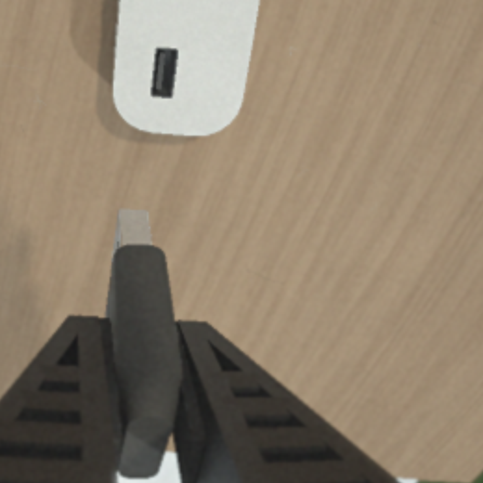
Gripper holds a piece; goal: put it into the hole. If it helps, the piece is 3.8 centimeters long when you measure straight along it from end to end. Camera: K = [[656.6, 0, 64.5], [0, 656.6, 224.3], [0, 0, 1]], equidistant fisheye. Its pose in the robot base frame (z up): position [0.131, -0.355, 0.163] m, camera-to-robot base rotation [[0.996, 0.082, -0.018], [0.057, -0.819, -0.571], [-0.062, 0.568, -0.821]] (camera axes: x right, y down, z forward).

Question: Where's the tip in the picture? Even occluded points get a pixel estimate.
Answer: [128, 240]

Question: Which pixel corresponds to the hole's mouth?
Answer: [164, 73]

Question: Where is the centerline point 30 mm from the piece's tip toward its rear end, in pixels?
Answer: [140, 394]

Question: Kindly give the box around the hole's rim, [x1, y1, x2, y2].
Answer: [151, 48, 177, 97]

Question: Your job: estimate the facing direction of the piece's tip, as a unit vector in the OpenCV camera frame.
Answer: [0.02, -0.60, 0.80]

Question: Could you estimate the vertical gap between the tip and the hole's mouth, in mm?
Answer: 67 mm

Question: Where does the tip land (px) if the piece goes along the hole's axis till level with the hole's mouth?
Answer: [122, 76]

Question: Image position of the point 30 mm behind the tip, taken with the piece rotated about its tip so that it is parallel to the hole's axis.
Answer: [131, 388]

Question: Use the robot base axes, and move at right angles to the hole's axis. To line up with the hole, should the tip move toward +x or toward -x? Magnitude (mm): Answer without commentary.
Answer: +x, 10 mm

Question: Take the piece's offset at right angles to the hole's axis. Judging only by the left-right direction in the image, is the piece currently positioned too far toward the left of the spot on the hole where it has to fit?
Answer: Yes

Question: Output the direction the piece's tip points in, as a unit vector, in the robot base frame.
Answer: [-0.04, 0.03, -1.00]

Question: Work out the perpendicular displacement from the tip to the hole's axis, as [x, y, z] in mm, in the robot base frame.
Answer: [10.0, 2.0, 0.0]

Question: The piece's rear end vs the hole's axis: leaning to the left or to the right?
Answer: Right

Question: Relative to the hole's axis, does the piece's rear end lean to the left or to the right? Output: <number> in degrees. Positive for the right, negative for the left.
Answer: +2

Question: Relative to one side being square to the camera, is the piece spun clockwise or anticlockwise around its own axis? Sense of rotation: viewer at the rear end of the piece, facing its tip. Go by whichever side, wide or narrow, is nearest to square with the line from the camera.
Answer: Clockwise

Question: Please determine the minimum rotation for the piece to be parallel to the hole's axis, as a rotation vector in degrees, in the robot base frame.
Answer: [-2, -2, 0]

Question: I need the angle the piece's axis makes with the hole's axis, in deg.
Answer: 3°
